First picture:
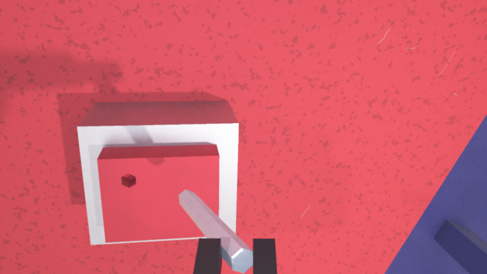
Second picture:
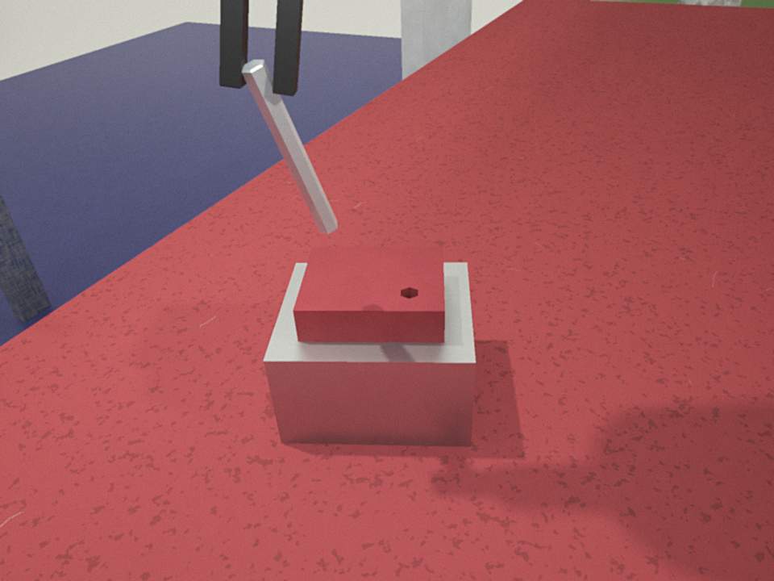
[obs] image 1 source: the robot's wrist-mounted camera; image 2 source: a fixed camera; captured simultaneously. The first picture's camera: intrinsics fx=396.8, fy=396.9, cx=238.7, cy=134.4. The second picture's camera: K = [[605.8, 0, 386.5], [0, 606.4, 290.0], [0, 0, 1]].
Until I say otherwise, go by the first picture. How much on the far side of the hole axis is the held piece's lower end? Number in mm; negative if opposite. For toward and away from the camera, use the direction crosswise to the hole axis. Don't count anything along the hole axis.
-14.8
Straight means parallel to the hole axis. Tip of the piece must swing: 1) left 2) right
2
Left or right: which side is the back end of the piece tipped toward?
Right
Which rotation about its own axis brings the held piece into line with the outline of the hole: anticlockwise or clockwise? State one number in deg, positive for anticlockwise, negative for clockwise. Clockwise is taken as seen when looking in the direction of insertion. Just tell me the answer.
-3
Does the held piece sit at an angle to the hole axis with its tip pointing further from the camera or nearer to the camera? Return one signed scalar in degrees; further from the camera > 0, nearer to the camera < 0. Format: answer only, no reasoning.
14
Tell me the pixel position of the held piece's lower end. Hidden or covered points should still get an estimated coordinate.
[186, 197]
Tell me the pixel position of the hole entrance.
[128, 180]
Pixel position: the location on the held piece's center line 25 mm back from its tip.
[199, 211]
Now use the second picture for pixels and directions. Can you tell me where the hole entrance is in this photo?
[409, 292]
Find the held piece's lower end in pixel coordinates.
[329, 228]
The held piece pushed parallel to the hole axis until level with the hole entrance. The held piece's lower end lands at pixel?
[337, 304]
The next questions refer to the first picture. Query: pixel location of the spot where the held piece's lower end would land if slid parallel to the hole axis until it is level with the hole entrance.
[185, 164]
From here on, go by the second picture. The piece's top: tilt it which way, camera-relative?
Away from the camera.
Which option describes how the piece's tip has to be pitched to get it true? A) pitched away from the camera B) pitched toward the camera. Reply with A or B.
B
